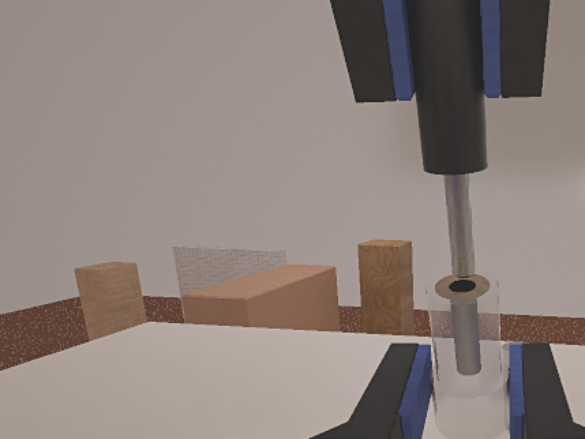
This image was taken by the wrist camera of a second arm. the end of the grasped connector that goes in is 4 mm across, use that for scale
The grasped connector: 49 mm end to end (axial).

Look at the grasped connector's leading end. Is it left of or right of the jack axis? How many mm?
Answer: right, 0.5 mm
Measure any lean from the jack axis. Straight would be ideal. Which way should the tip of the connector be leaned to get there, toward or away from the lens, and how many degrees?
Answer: Away from the lens, 4°
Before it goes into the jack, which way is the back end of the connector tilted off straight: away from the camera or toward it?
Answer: The back end is tilted 4° away from the camera.
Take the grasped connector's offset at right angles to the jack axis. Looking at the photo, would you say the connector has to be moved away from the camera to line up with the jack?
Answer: No
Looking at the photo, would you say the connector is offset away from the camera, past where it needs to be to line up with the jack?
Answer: Yes
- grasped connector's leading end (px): (464, 275)
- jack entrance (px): (462, 286)
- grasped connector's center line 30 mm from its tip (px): (449, 80)
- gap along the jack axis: 1.6 mm
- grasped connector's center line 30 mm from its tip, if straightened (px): (449, 82)
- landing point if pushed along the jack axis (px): (464, 283)
